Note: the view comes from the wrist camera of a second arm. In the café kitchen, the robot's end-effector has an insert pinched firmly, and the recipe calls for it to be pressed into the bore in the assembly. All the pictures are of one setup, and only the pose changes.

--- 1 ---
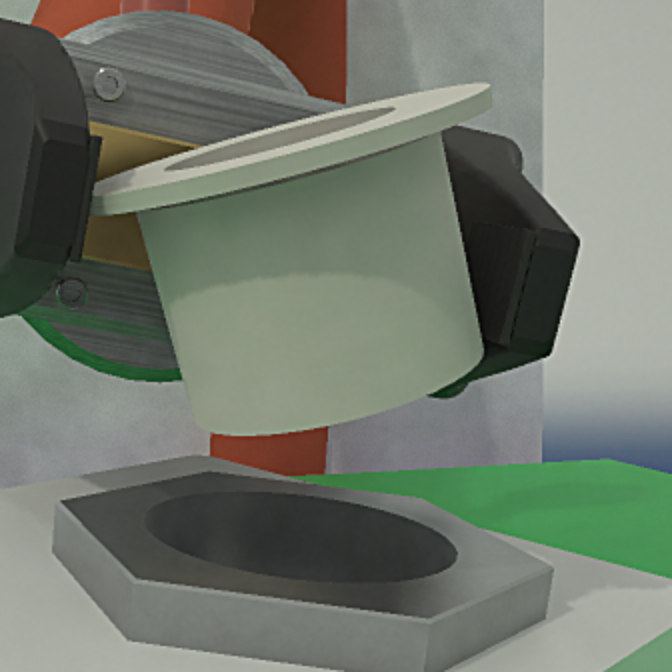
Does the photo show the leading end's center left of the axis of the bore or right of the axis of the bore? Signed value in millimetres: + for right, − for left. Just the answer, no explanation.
+2.2
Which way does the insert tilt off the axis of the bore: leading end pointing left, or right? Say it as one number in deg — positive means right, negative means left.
+20
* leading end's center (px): (336,381)
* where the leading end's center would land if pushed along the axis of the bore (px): (315,551)
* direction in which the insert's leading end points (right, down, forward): [0.25, 0.92, 0.31]

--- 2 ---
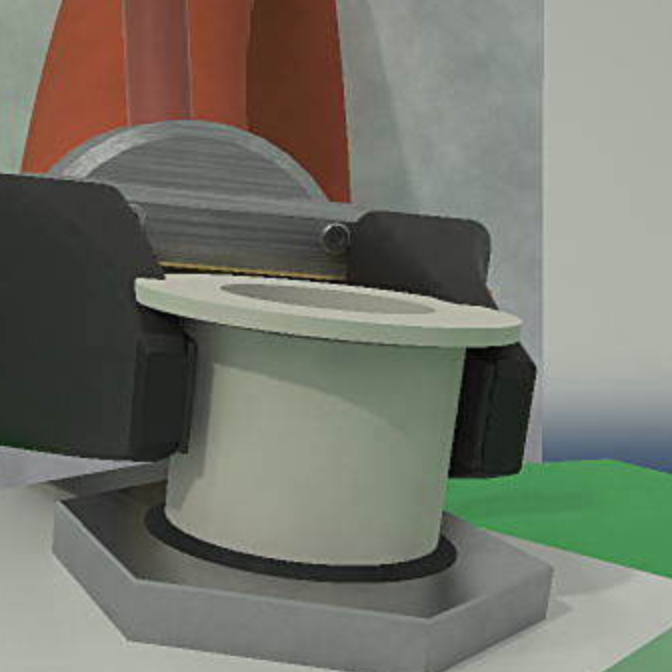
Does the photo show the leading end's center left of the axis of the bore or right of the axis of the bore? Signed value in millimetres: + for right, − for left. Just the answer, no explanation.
0.0
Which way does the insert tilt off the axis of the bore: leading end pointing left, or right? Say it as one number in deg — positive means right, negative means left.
0
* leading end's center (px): (301,522)
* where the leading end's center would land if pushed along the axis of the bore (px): (300,532)
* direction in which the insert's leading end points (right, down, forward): [-0.10, 0.97, 0.24]

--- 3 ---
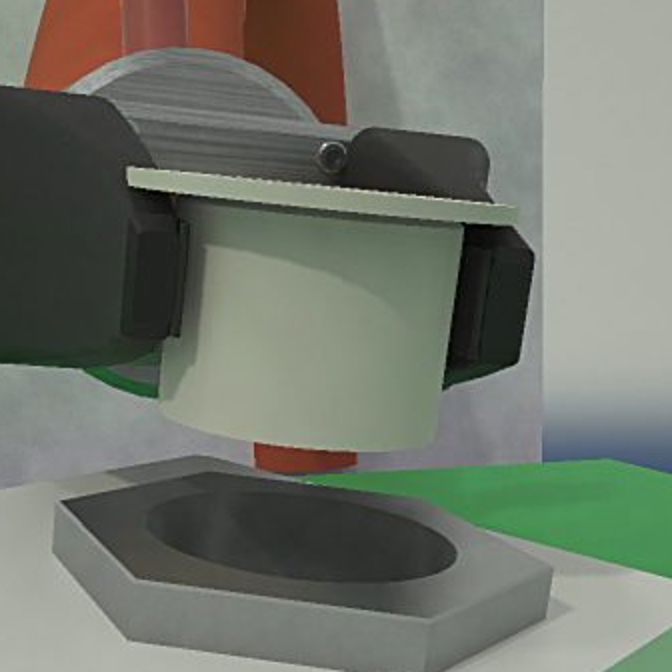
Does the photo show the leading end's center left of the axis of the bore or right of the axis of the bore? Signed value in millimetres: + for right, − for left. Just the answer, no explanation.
-2.1
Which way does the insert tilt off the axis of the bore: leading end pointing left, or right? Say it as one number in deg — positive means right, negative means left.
0
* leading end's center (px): (296,419)
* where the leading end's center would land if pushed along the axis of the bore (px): (283,529)
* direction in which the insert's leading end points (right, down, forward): [-0.10, 0.97, 0.24]

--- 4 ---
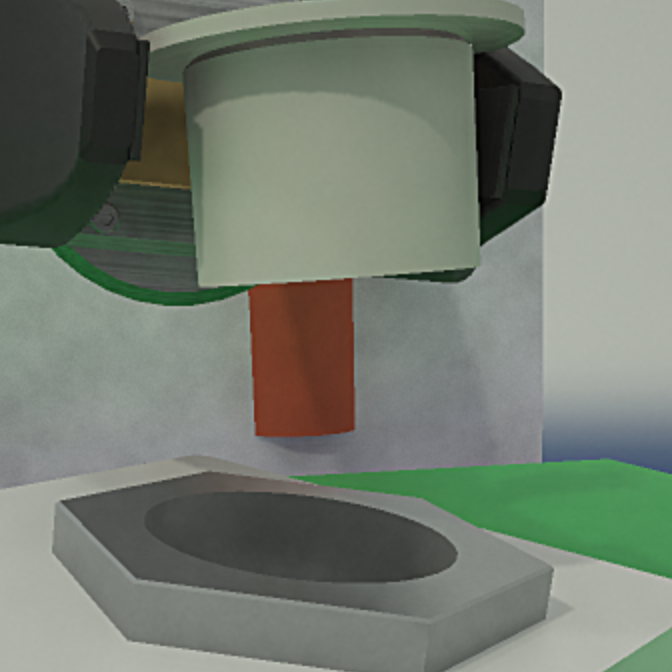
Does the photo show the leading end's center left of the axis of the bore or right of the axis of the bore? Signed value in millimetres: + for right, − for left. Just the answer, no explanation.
+1.0
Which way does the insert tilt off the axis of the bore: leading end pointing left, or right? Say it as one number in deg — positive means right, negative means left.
+10
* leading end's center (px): (338,276)
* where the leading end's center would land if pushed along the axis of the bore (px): (308,526)
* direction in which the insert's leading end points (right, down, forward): [0.07, 0.98, 0.17]

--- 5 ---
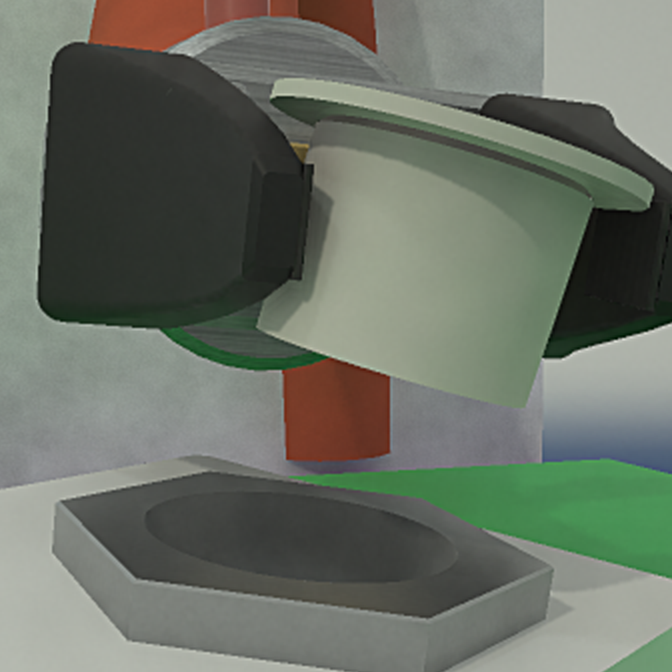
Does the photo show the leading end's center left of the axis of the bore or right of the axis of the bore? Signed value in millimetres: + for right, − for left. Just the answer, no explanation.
+8.4
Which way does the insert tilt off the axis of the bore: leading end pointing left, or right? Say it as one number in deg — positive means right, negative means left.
-10
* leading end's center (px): (389,366)
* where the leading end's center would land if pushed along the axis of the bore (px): (367,535)
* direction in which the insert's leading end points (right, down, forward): [-0.28, 0.94, 0.18]

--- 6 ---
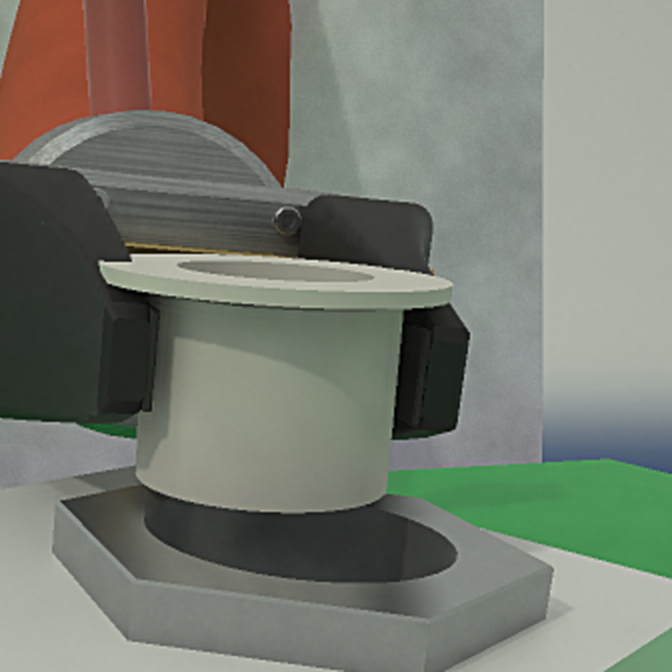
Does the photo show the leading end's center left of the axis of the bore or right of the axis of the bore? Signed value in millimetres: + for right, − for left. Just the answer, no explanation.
-5.8
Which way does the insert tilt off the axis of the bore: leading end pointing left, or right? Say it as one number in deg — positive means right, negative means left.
+2
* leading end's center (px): (261,478)
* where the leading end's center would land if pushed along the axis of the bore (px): (258,498)
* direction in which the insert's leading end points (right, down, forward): [-0.06, 0.97, 0.25]

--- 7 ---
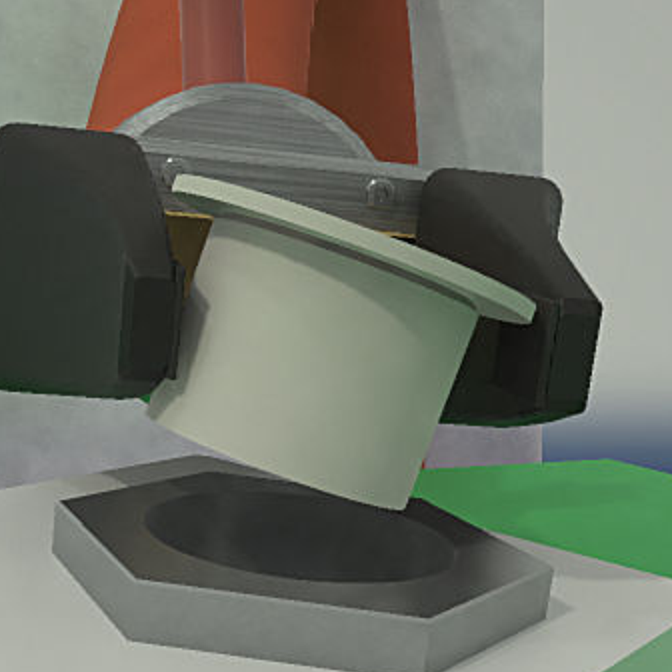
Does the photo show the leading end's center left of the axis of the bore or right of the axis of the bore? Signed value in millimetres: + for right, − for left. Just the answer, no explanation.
-4.1
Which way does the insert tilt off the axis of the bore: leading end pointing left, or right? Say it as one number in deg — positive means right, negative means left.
-14
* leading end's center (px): (275,459)
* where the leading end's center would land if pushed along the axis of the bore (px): (267,527)
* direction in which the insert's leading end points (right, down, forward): [-0.34, 0.93, 0.13]

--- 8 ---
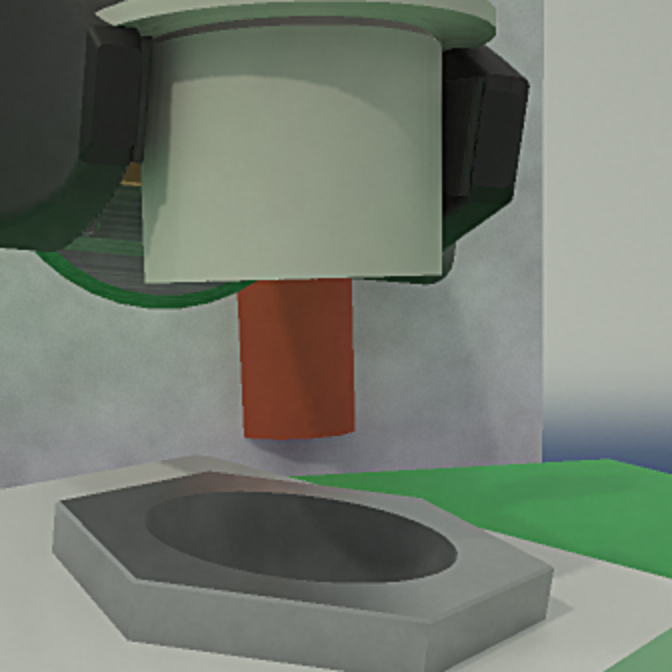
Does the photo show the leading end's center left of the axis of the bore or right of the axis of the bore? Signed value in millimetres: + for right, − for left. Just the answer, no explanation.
-4.3
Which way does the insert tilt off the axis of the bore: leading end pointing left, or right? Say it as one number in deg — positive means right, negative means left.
+8
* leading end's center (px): (292,279)
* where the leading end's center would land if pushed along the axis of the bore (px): (263,539)
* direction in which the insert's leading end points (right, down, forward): [0.03, 0.99, 0.16]
